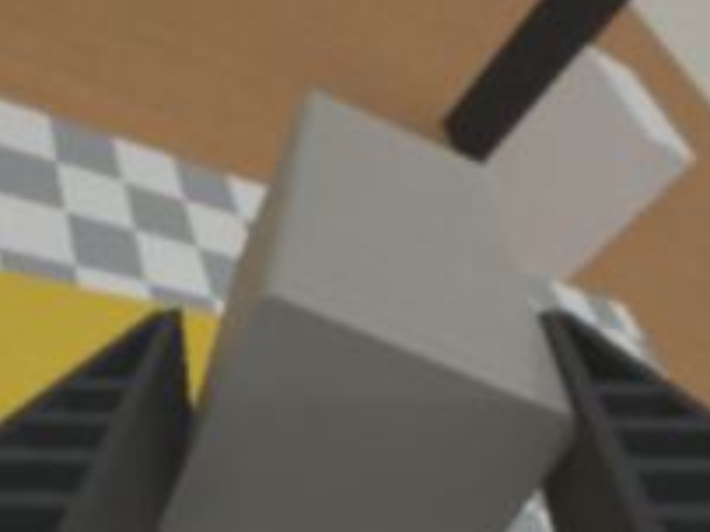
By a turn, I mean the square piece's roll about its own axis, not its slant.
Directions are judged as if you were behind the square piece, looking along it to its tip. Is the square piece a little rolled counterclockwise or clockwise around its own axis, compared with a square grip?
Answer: Clockwise
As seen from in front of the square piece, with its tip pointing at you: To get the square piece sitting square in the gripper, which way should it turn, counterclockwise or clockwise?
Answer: Clockwise
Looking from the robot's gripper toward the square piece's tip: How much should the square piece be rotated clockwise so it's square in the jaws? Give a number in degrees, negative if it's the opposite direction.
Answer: -24
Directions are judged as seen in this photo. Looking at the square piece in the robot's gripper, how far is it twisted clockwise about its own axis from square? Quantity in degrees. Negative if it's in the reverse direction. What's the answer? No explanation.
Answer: 24
